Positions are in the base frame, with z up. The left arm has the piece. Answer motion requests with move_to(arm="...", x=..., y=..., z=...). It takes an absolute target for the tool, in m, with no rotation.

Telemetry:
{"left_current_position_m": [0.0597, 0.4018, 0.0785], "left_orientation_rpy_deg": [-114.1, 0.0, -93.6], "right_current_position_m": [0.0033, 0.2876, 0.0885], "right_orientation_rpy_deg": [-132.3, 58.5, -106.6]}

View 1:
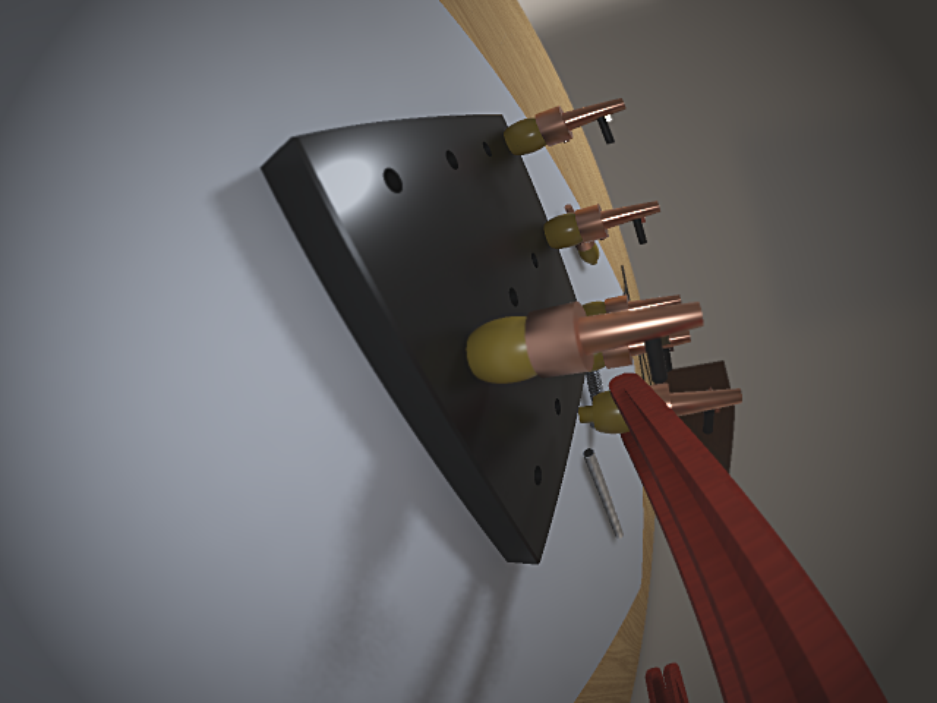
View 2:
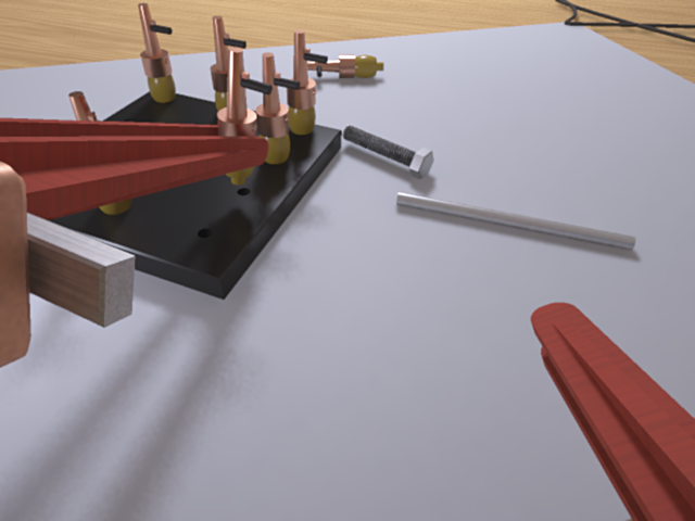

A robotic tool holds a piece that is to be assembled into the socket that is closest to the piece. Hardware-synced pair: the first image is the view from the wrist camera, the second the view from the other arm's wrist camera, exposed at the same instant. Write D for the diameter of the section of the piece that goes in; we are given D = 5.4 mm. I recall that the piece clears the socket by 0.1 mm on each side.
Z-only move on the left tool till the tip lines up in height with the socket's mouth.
move_to(arm="left", x=0.0597, y=0.4018, z=0.0705)
